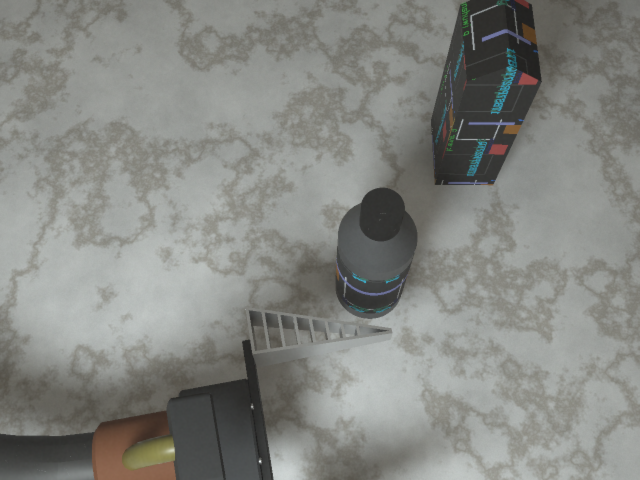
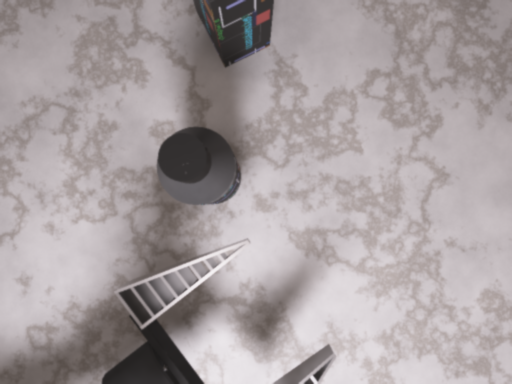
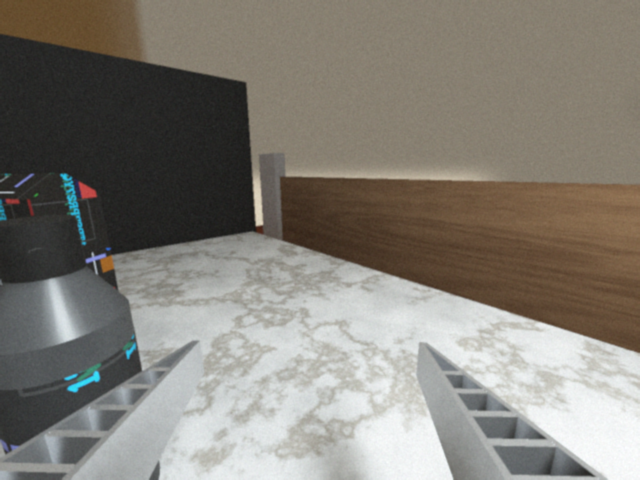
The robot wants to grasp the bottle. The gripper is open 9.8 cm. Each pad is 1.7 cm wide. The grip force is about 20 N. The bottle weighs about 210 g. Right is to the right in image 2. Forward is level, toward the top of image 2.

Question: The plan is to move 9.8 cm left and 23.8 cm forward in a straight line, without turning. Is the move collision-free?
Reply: No
